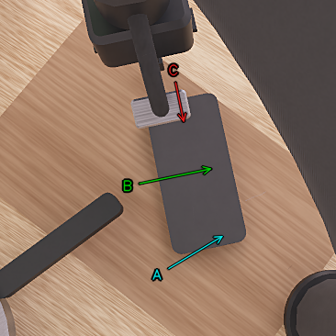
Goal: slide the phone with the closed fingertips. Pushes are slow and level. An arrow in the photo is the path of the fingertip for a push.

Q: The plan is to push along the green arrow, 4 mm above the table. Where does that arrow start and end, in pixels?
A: From [139, 183] to [210, 168]

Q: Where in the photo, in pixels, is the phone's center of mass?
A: [195, 172]

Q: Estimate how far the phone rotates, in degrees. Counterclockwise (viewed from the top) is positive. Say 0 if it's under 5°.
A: 0
